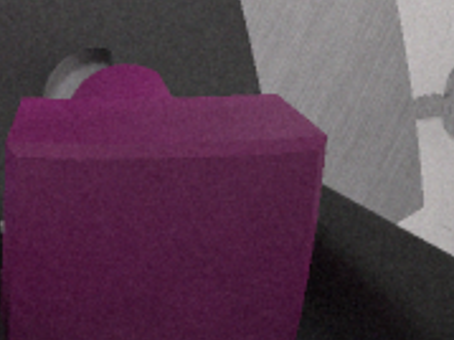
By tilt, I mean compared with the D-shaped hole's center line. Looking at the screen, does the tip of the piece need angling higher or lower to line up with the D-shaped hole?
Lower
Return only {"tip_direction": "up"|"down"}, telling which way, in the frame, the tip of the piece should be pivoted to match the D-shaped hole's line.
{"tip_direction": "down"}
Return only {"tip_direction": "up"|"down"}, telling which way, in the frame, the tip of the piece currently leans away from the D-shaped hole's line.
{"tip_direction": "up"}
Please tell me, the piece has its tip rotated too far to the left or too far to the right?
Too far to the right.
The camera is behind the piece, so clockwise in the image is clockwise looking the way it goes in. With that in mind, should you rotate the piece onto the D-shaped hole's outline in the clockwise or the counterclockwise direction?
Rotate it in the counterclockwise direction.
